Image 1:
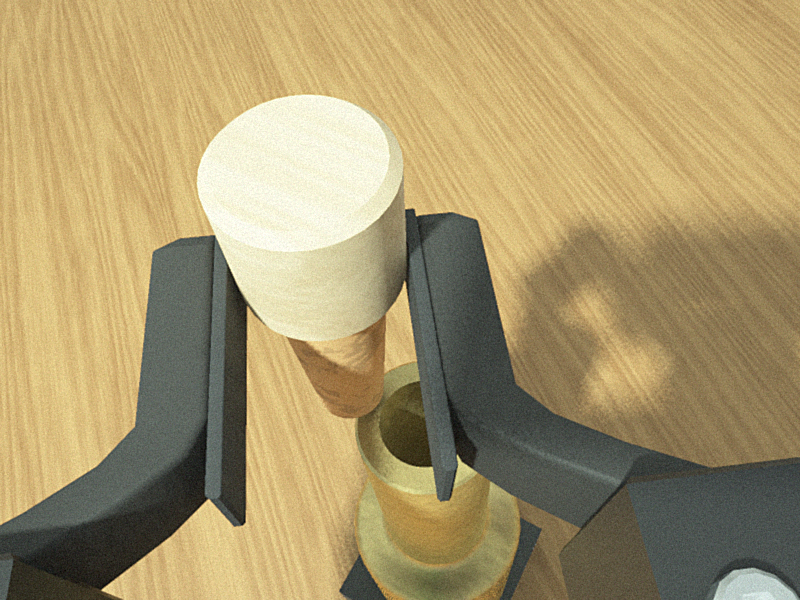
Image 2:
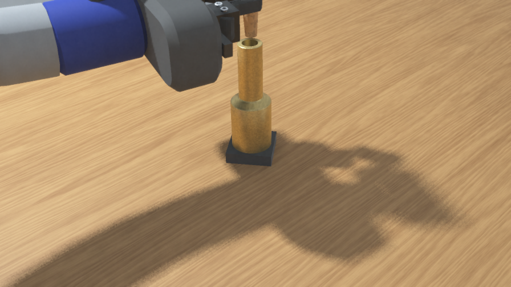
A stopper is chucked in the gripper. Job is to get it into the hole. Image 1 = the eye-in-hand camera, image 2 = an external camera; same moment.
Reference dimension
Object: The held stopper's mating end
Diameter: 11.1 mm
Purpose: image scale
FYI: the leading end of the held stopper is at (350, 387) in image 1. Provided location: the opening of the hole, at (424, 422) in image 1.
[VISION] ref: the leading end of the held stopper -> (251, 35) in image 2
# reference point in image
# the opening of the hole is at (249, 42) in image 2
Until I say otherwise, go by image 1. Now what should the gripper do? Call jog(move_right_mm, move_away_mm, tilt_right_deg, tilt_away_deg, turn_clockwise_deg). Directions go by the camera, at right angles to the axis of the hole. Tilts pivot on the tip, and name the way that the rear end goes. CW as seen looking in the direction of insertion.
jog(8.1, -6.5, -2, 2, 0)
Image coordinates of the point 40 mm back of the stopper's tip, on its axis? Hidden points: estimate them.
(302, 177)
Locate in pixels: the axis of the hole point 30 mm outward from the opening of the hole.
(408, 292)
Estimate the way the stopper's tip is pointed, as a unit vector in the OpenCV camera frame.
[0.03, 0.52, 0.86]
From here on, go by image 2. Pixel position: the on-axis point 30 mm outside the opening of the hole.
(249, 1)
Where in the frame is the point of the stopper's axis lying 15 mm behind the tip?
(250, 15)
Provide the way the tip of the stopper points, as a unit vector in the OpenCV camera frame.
[0.02, 0.79, 0.61]
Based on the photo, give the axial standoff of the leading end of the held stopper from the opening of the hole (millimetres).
1.3 mm
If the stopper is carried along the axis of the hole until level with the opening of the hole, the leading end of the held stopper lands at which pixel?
(251, 36)
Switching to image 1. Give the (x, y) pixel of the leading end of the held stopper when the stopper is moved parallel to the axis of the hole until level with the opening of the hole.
(352, 391)
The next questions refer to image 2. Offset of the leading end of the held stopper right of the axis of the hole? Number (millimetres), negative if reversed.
+1.0
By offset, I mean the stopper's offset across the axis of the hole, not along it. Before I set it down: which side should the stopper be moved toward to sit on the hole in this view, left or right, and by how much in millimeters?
Left, 1.0 millimeters
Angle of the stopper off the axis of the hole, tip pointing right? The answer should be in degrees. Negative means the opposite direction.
+0.4
